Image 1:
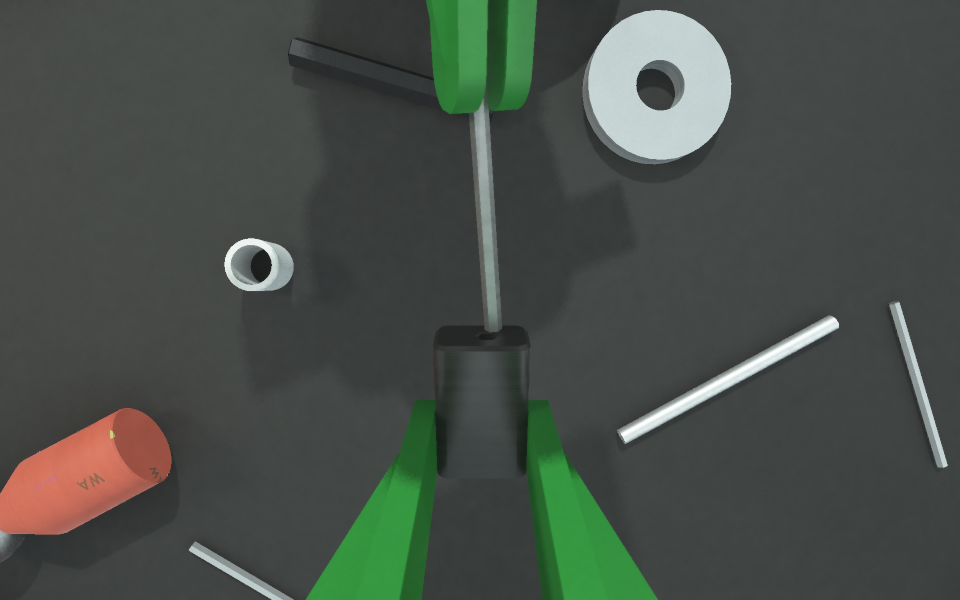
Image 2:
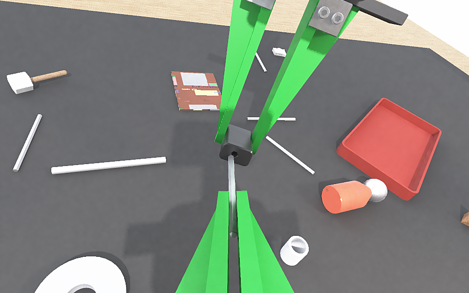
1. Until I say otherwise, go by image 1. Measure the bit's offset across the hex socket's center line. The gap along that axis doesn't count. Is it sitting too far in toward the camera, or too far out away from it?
Too far out away from it

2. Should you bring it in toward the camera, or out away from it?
In toward the camera

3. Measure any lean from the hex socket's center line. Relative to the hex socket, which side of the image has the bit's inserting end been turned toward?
Right

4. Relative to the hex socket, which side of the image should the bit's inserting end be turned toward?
Left

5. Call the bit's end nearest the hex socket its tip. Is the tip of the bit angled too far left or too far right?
Too far right

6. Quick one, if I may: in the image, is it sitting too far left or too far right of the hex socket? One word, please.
right

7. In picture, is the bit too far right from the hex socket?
Yes

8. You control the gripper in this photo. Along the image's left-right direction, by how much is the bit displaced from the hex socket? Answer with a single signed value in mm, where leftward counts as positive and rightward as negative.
-1.4 mm
